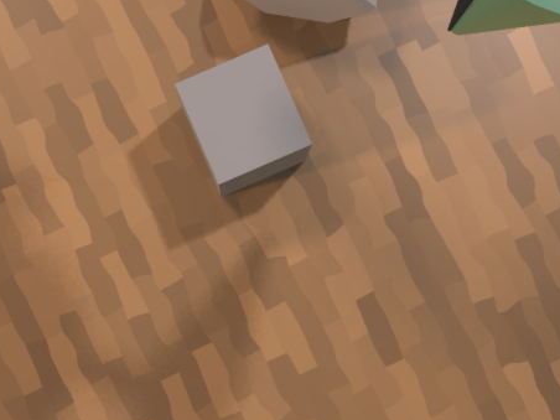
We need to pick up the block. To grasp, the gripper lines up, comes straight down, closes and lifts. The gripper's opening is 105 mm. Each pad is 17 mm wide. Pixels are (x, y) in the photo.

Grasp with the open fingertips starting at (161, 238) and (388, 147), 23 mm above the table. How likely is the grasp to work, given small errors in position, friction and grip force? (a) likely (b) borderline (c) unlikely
c
